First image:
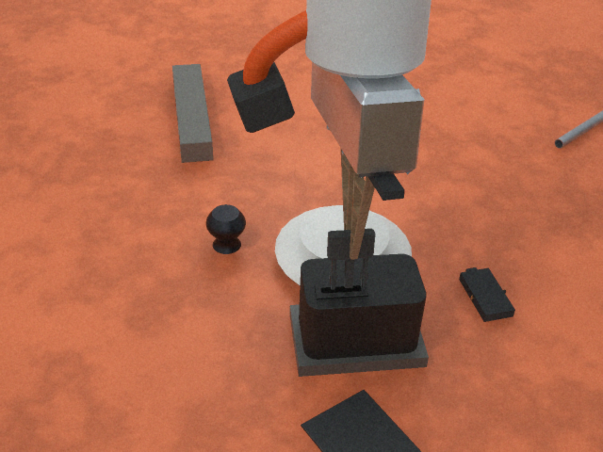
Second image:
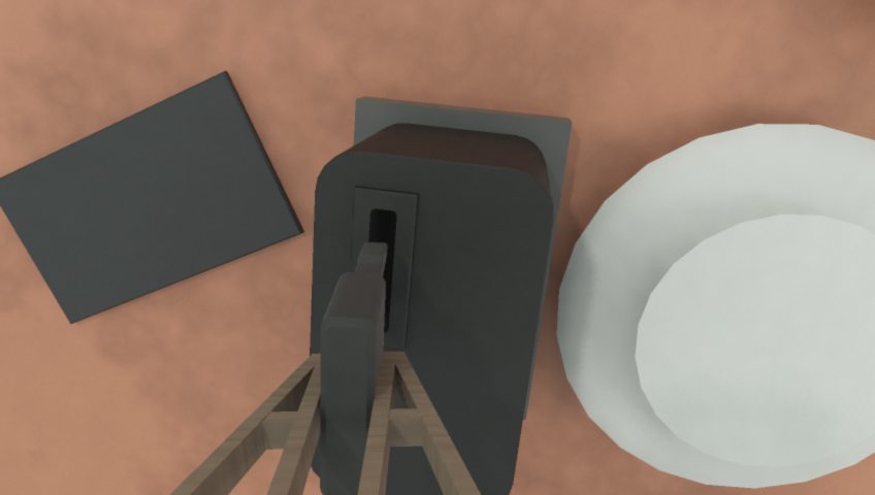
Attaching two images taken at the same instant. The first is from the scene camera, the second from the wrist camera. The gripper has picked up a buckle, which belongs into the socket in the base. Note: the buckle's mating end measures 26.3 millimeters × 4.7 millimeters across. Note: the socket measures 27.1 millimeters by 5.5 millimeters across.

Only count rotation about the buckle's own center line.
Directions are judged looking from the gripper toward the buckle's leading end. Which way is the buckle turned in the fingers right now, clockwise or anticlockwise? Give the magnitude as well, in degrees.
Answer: 5° clockwise
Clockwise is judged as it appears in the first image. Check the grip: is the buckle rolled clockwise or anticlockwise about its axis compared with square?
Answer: clockwise
